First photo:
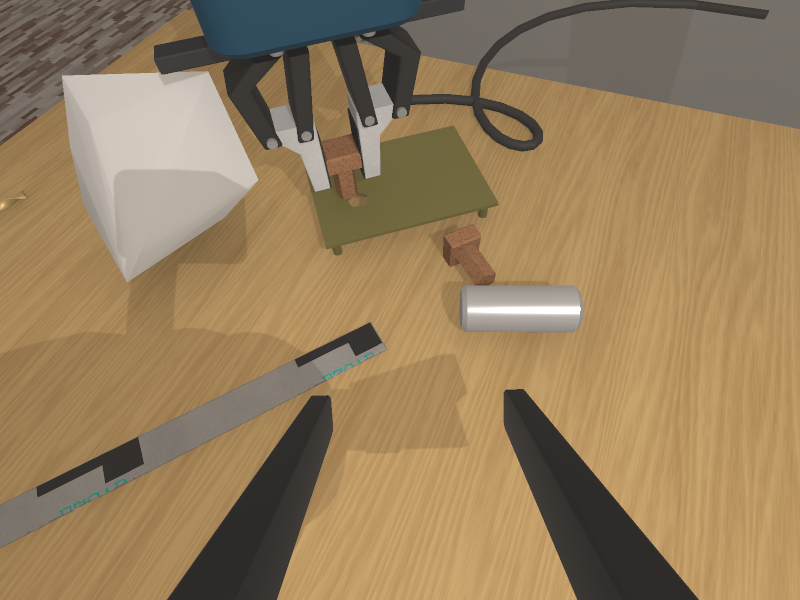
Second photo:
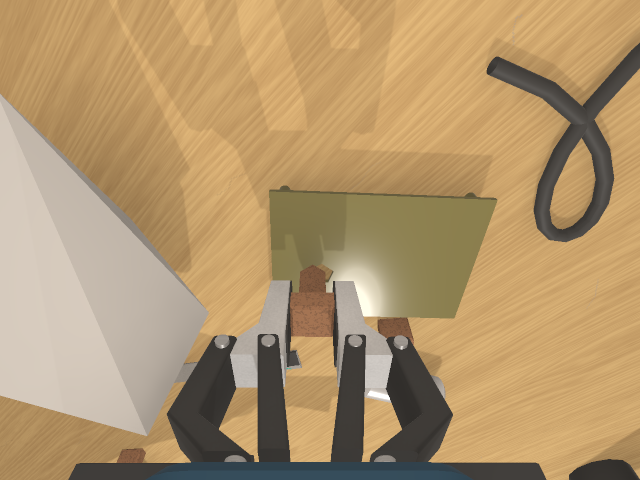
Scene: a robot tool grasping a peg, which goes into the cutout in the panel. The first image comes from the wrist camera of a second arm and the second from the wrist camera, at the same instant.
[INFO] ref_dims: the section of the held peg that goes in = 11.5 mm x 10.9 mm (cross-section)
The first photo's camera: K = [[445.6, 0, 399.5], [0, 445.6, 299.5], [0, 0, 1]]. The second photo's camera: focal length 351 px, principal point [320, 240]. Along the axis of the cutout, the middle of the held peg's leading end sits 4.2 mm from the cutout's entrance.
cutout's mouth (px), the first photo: [357, 199]
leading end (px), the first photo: [347, 192]
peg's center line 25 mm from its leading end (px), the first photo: [340, 154]
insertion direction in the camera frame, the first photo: [0.05, 0.54, 0.84]
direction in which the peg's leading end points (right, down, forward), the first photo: [0.05, 0.54, 0.84]
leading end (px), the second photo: [312, 274]
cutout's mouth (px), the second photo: [321, 274]
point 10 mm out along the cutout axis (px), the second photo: [321, 288]
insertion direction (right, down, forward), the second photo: [-0.01, -0.56, 0.83]
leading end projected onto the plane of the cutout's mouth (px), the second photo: [312, 269]
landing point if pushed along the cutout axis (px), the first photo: [349, 197]

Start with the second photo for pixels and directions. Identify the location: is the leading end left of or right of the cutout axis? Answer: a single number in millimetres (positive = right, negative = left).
-4.0

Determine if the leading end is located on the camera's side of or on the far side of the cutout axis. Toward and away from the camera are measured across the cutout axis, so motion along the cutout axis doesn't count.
camera's side

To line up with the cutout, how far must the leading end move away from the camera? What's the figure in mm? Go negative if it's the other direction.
3.0

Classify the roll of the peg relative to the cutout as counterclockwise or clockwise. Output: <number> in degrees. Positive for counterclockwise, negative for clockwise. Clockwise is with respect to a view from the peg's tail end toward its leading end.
1
